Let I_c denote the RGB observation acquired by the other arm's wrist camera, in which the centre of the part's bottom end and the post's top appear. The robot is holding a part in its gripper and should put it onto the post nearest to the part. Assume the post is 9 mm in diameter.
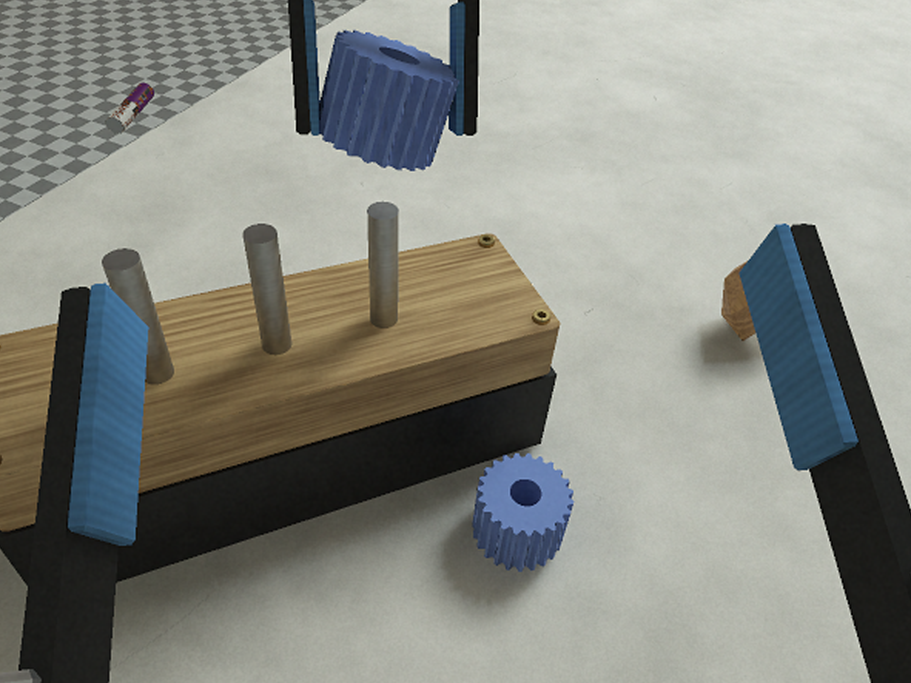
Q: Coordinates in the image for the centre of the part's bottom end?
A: (374, 142)
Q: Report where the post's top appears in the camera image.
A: (383, 210)
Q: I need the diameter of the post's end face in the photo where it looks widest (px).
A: 32
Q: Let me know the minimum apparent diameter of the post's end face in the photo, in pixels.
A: 18
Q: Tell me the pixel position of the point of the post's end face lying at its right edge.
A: (398, 210)
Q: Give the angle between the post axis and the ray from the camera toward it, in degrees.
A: 55
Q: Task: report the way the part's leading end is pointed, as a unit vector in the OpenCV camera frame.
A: [-0.33, 0.80, 0.50]
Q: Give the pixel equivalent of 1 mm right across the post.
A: 3.5
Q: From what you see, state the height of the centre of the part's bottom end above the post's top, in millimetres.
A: 21.4
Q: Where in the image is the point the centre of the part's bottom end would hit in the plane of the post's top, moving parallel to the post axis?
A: (375, 210)
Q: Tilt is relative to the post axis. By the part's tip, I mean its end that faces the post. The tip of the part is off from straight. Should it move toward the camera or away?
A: away
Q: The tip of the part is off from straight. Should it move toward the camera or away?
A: away
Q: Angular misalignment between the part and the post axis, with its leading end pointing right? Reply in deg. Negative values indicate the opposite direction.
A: -16
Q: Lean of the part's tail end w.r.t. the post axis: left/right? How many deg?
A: 16° right
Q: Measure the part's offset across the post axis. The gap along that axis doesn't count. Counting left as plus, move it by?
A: -2.0 mm
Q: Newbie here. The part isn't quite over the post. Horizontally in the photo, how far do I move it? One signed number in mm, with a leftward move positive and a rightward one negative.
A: -2.0 mm
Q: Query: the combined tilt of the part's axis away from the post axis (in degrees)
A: 19
